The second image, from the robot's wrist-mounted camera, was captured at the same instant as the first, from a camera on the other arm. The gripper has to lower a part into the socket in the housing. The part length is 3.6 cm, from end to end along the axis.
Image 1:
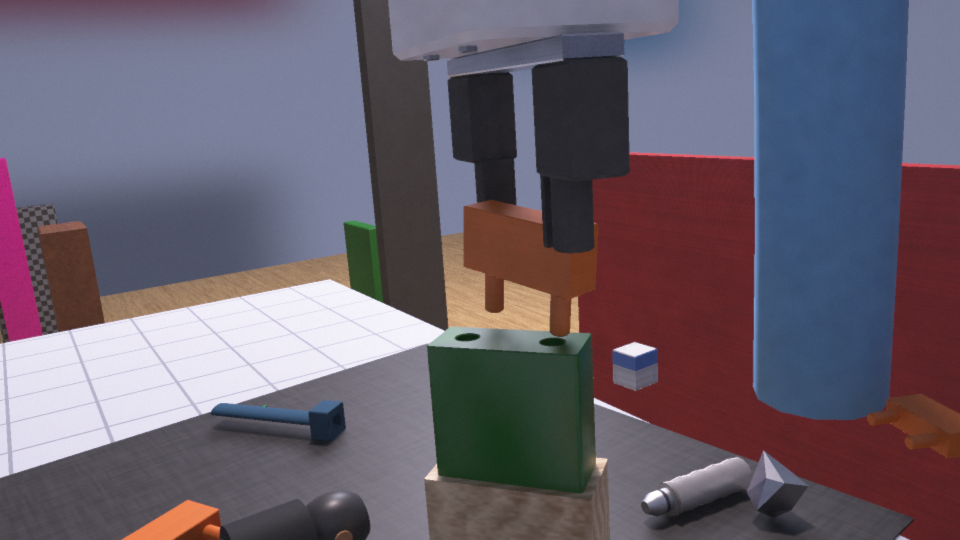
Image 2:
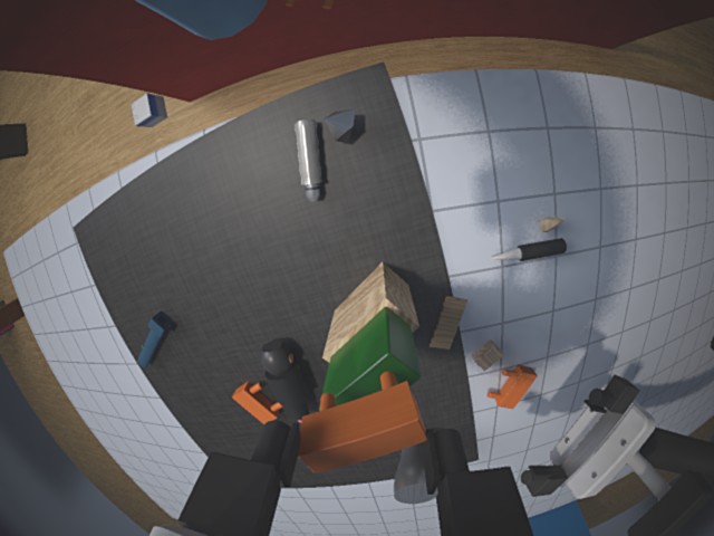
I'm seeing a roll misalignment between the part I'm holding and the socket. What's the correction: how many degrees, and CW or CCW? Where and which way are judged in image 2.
25° CCW
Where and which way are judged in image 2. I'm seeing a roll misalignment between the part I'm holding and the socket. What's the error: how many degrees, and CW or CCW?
25° CW
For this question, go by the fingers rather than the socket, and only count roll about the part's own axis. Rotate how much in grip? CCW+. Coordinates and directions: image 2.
-25°
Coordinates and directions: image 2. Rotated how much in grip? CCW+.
+25°
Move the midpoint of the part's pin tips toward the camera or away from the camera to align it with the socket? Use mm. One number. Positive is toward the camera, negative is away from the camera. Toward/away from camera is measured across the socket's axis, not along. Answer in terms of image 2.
-7.9
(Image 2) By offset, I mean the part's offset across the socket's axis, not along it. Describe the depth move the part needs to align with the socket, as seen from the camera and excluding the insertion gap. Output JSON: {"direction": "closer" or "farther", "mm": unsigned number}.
{"direction": "farther", "mm": 7.9}
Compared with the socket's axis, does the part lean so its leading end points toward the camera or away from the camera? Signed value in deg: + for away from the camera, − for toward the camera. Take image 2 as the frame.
2
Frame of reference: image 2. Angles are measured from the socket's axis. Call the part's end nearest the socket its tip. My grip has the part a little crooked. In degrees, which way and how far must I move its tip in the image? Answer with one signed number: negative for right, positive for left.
-6°
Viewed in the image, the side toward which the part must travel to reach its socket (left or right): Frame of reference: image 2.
Right
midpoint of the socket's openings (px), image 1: (509, 339)
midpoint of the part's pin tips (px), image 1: (525, 321)
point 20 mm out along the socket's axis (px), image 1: (505, 277)
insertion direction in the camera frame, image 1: [0.07, 0.97, 0.23]
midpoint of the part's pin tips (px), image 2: (357, 387)
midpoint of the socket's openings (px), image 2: (367, 395)
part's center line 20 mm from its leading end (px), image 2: (360, 419)
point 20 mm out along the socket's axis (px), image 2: (366, 428)
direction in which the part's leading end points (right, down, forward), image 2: [-0.05, -0.30, 0.95]
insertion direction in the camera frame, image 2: [0.05, -0.33, 0.94]
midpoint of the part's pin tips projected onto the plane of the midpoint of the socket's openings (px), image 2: (357, 382)
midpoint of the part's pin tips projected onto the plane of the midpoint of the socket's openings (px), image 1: (526, 331)
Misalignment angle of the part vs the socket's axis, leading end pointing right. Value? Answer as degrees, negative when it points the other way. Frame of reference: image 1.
-4
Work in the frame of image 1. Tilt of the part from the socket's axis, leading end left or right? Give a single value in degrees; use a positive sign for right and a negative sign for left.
-4
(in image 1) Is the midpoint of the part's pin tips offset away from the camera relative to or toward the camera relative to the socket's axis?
away
